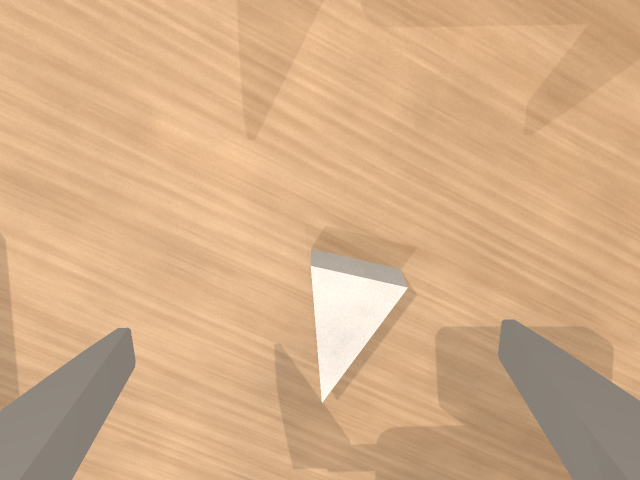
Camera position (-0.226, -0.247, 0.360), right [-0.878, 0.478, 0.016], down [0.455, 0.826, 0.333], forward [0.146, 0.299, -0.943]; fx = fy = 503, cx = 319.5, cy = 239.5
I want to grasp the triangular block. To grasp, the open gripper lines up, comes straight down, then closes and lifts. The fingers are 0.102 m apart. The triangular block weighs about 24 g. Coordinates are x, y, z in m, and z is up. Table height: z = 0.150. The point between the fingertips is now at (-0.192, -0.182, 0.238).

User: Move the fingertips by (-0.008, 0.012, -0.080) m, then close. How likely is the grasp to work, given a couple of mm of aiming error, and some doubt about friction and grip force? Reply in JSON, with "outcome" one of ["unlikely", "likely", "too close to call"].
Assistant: {"outcome": "too close to call"}
